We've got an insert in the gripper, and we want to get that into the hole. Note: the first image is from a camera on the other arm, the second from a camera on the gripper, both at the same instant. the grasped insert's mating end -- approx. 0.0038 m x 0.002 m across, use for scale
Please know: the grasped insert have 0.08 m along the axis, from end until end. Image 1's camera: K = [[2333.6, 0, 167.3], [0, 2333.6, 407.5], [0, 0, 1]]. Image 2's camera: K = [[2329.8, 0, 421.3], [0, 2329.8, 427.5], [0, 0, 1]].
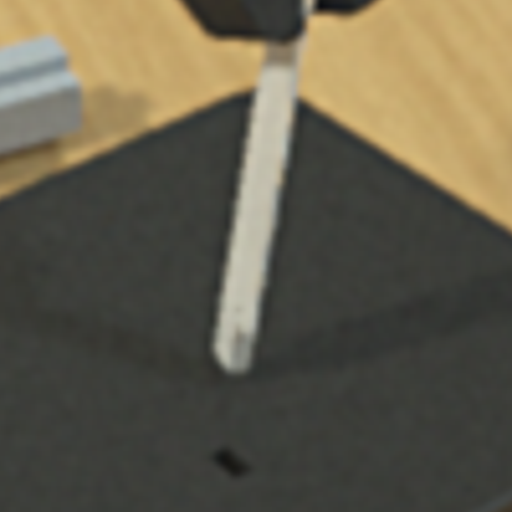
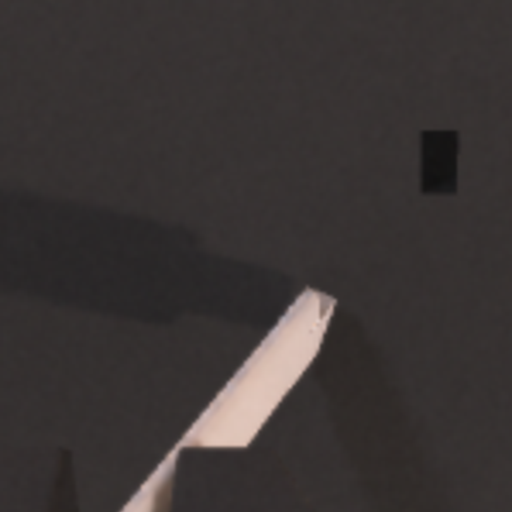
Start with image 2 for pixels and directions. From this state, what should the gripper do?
Tilt the insert's rear end 9.3 degrees right, pivoting on its tip. Roll it 20.4 degrees counterclockwise, as seen from its rear end. Move the insert 8.0 mm right and 9.6 mm up in the image. Then push it straight in.
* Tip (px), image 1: (231, 360)
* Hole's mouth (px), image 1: (230, 462)
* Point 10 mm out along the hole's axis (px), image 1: (232, 380)
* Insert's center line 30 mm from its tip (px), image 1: (277, 86)
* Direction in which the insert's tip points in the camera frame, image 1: [-0.12, 0.82, 0.56]
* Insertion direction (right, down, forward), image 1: [0.01, 0.77, 0.64]
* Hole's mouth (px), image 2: (439, 162)
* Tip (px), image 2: (312, 319)
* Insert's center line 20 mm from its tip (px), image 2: (237, 414)
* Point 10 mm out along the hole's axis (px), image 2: (441, 198)
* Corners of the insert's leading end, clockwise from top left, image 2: (307, 286), (337, 298), (317, 352), (288, 340)
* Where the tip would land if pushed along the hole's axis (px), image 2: (314, 309)
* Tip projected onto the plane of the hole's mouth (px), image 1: (230, 378)
